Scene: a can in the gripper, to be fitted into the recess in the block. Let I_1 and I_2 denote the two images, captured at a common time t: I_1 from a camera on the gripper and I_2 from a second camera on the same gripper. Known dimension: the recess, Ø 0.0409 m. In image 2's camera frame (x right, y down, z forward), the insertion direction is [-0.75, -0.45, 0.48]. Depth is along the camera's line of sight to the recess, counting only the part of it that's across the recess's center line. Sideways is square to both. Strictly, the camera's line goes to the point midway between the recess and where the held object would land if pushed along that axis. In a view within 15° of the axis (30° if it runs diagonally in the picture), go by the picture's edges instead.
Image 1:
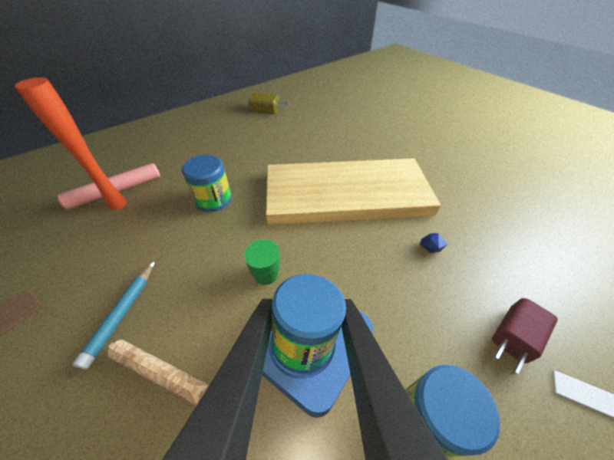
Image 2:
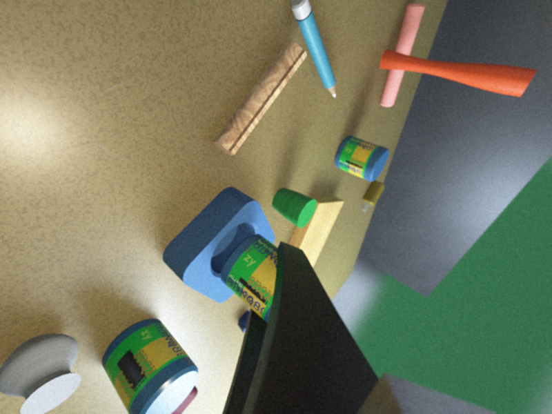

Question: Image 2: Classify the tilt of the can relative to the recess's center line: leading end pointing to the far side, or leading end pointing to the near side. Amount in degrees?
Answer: 9° to the near side

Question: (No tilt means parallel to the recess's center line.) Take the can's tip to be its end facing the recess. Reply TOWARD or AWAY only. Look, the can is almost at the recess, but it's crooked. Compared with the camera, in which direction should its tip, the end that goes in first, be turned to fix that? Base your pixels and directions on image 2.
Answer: AWAY

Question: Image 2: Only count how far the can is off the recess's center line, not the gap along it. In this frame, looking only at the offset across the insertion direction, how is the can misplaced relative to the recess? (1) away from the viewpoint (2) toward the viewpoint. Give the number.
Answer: 2

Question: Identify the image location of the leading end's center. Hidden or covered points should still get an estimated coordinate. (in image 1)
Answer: [301, 342]

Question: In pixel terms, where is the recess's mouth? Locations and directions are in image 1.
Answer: [301, 341]

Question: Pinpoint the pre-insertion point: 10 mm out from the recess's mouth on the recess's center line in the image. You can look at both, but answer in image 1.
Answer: [301, 336]

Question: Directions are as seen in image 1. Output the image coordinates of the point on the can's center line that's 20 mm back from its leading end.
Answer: [304, 327]

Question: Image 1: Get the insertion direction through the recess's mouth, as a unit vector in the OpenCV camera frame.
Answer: [0.00, 0.65, 0.76]

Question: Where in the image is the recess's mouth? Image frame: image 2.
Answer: [236, 250]

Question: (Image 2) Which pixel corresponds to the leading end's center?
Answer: [240, 256]

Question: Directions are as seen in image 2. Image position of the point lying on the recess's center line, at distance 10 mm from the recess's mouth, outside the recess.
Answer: [246, 257]

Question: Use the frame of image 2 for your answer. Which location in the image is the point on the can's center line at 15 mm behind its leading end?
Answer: [257, 270]

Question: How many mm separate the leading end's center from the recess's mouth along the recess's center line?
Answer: 7.1 mm

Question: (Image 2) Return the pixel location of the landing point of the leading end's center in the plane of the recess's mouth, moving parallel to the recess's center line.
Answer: [233, 250]

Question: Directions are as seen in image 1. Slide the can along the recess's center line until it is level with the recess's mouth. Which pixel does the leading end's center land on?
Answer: [301, 346]

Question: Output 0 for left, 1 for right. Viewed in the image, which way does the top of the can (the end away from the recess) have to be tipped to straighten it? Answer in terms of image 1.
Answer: 0

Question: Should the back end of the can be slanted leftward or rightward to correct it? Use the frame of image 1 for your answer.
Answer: It should be slanted leftward.
